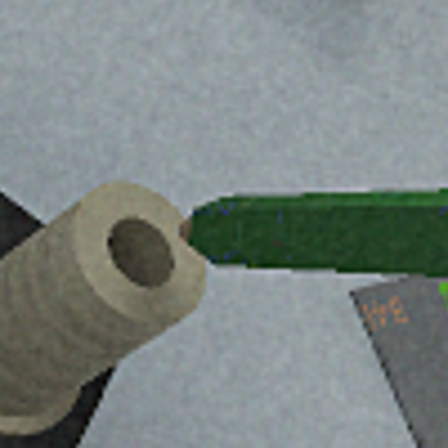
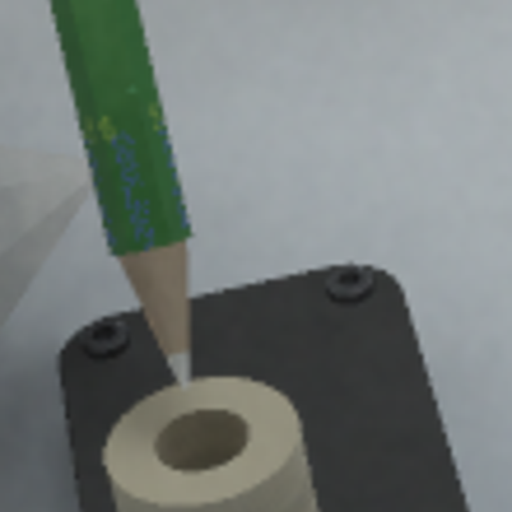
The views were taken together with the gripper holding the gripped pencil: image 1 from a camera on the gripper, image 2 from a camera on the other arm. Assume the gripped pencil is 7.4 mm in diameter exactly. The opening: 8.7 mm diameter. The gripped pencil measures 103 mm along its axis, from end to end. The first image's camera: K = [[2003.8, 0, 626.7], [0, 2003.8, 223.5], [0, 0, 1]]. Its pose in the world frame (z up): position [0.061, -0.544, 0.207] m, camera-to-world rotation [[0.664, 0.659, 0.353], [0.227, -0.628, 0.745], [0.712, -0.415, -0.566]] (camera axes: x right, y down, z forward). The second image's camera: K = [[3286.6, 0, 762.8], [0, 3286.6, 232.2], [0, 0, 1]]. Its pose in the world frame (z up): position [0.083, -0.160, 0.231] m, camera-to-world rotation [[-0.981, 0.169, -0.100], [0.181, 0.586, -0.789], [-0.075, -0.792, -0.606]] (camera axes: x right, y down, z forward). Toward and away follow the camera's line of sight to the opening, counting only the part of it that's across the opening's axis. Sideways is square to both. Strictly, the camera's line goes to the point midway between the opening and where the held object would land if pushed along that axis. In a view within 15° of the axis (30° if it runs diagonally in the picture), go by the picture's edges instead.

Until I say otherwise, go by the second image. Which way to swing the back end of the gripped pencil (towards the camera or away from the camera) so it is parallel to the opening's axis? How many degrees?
towards, 31°
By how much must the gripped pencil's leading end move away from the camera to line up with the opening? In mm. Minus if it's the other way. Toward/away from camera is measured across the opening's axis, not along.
0.1
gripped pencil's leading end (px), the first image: [177, 230]
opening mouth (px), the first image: [141, 252]
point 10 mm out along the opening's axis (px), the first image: [194, 215]
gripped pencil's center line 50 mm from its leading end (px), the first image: [368, 232]
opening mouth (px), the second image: [202, 440]
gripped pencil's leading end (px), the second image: [185, 388]
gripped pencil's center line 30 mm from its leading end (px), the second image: [107, 58]
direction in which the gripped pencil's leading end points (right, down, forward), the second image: [0.21, 0.97, 0.12]
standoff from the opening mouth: 6.3 mm
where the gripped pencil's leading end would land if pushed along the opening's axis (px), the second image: [198, 441]
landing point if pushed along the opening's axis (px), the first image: [144, 254]
